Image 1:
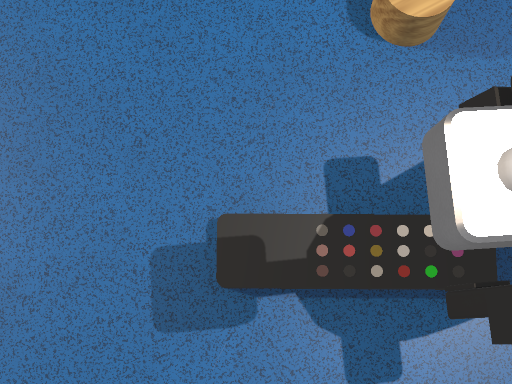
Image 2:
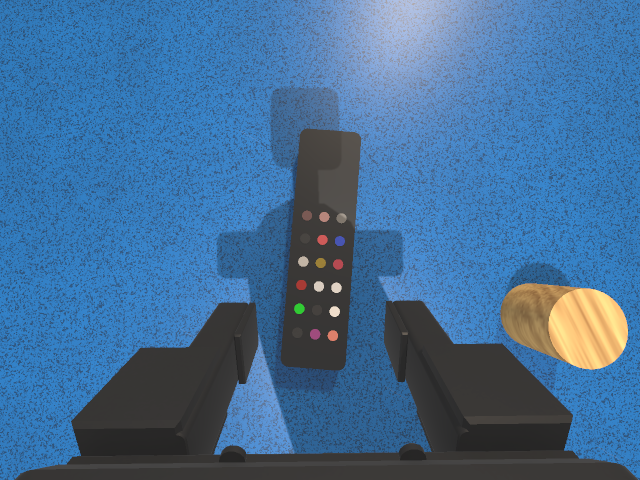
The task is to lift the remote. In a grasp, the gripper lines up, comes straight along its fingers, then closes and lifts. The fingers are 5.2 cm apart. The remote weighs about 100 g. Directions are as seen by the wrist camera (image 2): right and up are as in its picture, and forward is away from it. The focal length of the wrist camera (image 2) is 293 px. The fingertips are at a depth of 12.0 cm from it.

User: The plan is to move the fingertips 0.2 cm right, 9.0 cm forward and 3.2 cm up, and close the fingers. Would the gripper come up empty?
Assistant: No

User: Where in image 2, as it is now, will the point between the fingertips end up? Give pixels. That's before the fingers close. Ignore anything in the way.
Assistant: [323, 241]
